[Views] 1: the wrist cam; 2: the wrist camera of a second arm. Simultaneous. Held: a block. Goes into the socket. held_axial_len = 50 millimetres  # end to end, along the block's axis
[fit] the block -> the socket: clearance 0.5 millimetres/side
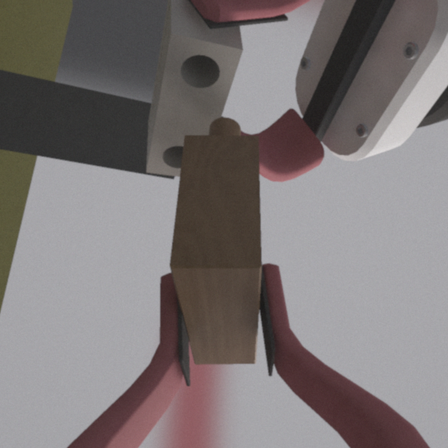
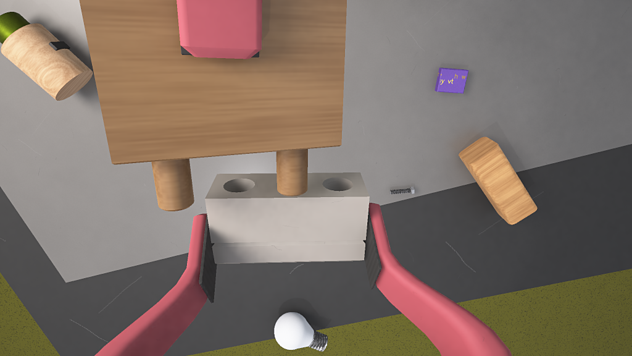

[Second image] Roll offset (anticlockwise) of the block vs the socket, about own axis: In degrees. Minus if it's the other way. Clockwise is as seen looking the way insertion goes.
16
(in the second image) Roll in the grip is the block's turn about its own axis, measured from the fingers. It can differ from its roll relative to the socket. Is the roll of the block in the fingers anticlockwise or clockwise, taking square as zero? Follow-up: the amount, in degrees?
0°
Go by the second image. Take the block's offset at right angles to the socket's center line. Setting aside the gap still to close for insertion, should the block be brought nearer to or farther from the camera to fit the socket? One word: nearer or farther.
farther
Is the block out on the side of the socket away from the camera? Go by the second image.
No
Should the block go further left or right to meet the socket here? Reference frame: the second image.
right
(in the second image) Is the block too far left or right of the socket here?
left
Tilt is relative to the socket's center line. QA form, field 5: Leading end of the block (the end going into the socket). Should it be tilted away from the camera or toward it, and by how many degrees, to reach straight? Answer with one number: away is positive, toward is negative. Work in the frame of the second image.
5°
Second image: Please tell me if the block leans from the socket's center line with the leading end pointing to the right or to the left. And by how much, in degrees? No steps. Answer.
left, 1°
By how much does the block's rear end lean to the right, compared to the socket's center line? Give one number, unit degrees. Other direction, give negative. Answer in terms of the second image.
1
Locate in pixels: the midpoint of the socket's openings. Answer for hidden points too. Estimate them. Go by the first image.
(188, 118)
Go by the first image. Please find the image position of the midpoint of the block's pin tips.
(226, 167)
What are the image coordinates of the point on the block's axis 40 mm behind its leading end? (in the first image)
(222, 288)
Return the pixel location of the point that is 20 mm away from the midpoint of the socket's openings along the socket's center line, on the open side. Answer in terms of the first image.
(190, 175)
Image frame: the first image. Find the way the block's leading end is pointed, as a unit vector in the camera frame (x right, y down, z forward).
[-0.03, -0.81, 0.59]
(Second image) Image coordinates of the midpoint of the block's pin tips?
(237, 197)
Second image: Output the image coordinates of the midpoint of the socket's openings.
(288, 184)
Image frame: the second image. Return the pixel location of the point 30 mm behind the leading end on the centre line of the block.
(229, 79)
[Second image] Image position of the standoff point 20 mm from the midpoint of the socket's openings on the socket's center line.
(287, 120)
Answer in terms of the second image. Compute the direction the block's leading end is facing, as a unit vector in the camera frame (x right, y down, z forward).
[-0.01, 0.94, 0.35]
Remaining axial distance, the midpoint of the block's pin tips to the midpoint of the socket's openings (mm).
3.2 mm
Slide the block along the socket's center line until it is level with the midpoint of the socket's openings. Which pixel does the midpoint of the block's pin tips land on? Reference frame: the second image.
(238, 208)
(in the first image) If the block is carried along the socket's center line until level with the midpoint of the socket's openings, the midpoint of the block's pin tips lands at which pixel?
(226, 159)
